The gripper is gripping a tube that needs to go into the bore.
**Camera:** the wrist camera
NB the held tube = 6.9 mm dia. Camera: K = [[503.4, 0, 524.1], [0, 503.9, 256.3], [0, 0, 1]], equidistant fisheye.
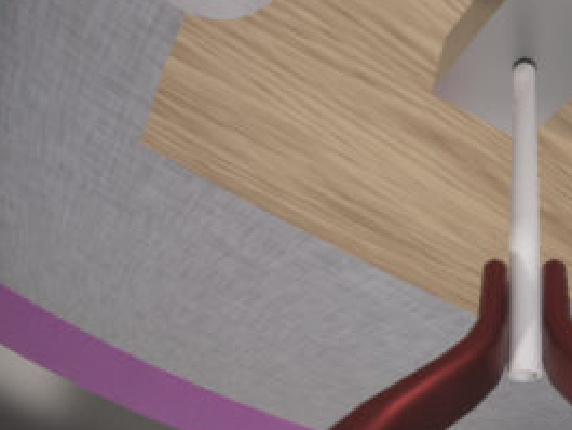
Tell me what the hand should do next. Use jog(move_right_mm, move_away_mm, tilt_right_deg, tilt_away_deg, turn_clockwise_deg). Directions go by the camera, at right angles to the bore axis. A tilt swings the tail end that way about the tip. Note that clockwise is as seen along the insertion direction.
jog(0.0, 0.0, 0, 0, 0)
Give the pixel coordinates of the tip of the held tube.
(524, 71)
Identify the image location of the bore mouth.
(524, 67)
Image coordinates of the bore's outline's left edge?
(512, 67)
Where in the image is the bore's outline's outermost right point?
(536, 67)
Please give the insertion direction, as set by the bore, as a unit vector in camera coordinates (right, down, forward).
[0.00, -0.81, 0.59]
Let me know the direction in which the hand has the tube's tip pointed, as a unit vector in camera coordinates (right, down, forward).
[0.00, -0.81, 0.59]
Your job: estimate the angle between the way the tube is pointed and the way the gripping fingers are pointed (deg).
19°
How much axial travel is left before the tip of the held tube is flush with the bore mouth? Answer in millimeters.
2 mm
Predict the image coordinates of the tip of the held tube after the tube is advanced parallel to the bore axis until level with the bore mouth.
(524, 67)
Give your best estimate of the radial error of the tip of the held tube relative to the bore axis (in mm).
0 mm
